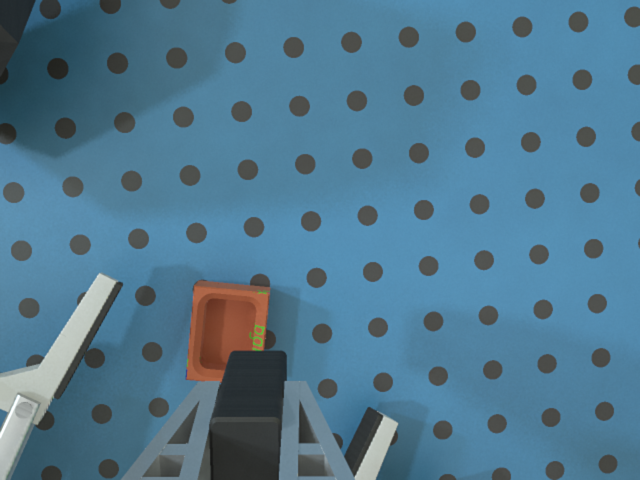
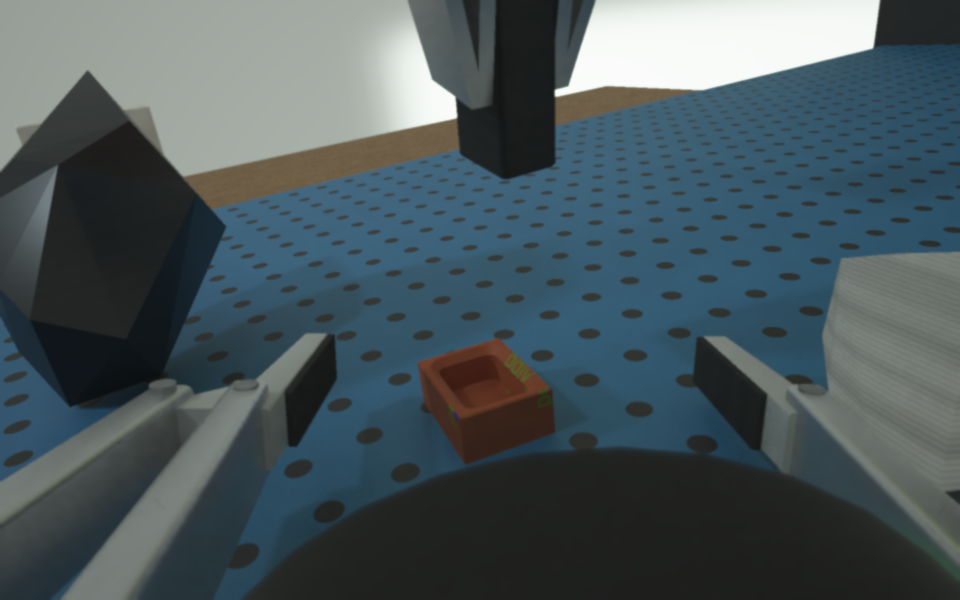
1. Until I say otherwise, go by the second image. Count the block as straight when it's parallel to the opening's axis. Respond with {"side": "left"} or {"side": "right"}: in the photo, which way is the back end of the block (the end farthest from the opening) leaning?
{"side": "right"}

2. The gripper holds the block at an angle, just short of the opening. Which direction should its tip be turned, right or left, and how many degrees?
Right, 1.9 degrees

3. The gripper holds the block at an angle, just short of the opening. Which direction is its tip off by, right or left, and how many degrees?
Left, 1.9 degrees

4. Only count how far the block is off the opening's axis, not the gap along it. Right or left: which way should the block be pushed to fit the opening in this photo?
It should be pushed to the left.

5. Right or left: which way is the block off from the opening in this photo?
It's off to the right.

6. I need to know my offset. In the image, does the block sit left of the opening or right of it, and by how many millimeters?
Right of it, 11.1 mm

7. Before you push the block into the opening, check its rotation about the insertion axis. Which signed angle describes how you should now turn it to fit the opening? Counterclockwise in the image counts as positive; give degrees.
-6.0°

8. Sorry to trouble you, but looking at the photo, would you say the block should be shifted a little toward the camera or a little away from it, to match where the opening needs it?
toward

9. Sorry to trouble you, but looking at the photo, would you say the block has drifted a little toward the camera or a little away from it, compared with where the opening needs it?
away

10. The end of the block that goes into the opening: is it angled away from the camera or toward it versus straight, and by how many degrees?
Away from the camera, 8.0°
